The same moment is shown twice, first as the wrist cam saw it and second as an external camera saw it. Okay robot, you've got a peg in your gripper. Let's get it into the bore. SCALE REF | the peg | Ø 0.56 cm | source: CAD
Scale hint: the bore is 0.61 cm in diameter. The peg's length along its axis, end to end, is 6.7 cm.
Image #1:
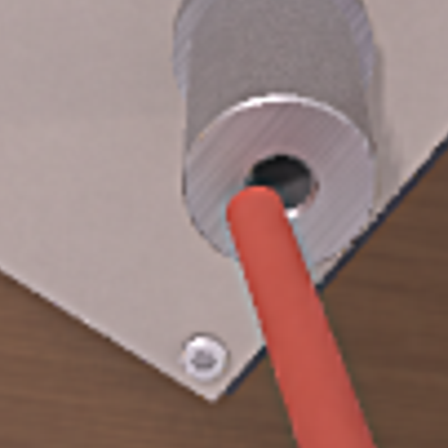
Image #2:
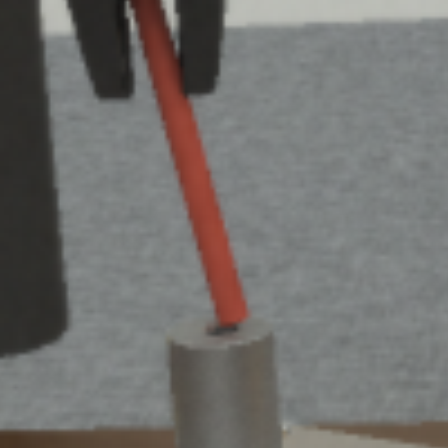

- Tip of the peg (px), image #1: (253,209)
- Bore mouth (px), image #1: (280,186)
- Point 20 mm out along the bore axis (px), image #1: (288,306)
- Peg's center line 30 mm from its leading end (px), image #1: (329,427)
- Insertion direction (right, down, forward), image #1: [-0.01, -0.31, 0.95]
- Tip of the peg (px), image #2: (234,321)
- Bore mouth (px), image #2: (219,329)
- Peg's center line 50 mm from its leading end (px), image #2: (158,47)
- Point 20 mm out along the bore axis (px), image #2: (210,219)
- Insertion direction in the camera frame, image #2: [0.06, 0.94, 0.34]
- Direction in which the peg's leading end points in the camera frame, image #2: [0.25, 0.93, 0.26]
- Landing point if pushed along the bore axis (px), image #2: (234,324)
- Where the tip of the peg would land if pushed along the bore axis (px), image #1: (253,205)

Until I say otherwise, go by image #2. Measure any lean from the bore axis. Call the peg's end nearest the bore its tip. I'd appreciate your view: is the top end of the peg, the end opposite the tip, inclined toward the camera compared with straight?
No

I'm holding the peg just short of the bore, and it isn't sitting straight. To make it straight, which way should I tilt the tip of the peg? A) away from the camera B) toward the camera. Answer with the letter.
A

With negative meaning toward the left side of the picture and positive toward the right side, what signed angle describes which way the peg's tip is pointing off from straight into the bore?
+11°

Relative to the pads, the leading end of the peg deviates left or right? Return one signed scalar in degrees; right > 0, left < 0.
11

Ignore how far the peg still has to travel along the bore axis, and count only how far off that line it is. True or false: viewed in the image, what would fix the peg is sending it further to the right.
False

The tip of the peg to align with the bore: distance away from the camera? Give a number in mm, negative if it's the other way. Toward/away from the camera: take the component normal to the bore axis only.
-2

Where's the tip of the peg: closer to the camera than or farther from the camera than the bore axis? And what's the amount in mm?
Farther, 2 mm

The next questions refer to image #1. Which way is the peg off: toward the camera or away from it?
Away from the camera, 2 mm.

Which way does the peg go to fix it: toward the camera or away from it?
Toward the camera, 2 mm.
